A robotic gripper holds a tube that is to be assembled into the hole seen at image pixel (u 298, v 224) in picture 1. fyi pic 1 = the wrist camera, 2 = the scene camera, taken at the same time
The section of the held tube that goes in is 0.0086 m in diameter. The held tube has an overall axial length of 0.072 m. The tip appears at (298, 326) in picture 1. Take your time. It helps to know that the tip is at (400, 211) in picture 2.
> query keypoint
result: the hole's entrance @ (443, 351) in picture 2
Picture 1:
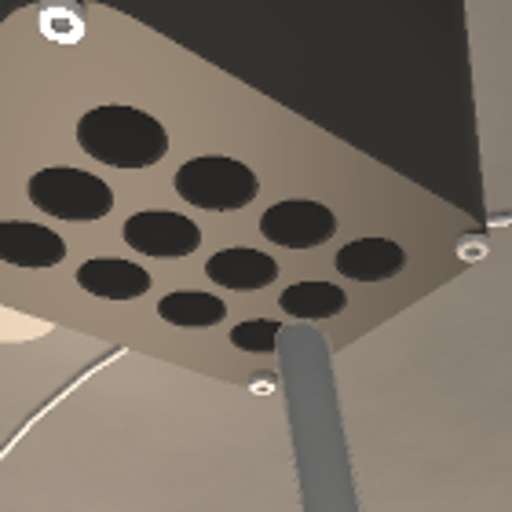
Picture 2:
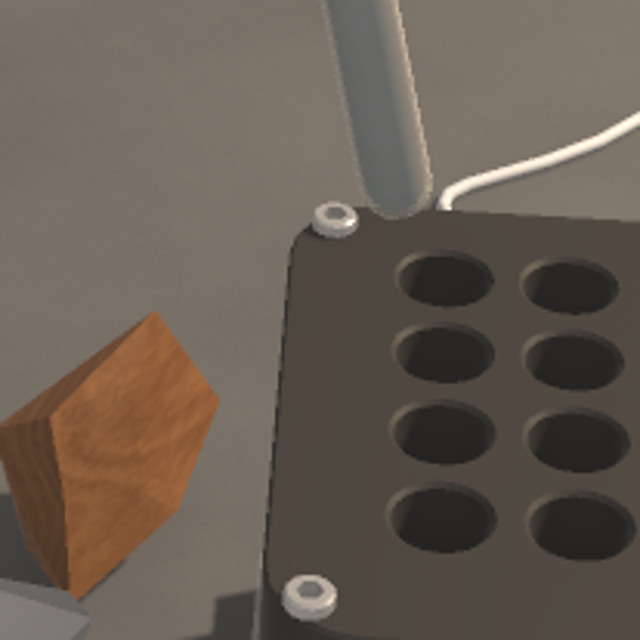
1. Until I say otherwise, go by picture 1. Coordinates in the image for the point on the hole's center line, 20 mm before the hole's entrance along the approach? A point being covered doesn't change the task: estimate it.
(303, 334)

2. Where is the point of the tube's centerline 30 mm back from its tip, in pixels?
(328, 493)

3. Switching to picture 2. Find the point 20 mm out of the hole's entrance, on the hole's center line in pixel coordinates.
(453, 213)

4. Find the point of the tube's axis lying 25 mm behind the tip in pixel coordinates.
(365, 34)

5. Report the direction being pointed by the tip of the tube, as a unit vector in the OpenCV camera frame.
[0.17, 0.89, 0.43]

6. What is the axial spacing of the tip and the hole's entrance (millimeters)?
24 mm

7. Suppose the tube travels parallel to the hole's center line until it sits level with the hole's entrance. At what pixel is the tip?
(389, 379)

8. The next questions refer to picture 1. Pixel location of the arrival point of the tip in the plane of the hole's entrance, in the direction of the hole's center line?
(292, 188)

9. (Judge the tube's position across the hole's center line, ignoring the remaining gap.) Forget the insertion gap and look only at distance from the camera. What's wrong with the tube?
Too close to the camera.

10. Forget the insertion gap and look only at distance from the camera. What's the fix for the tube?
Move it away from the camera.

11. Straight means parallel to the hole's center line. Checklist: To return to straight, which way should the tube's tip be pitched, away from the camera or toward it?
The tip should be pitched 11° toward the camera.

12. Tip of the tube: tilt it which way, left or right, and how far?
6° to the right

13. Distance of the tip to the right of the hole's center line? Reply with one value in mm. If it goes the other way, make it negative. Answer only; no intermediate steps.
-1

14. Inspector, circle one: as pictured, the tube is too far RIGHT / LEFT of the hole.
Left

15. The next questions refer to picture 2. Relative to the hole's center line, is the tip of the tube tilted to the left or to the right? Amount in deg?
right, 12 degrees

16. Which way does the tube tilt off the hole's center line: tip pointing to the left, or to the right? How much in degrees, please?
right, 12 degrees
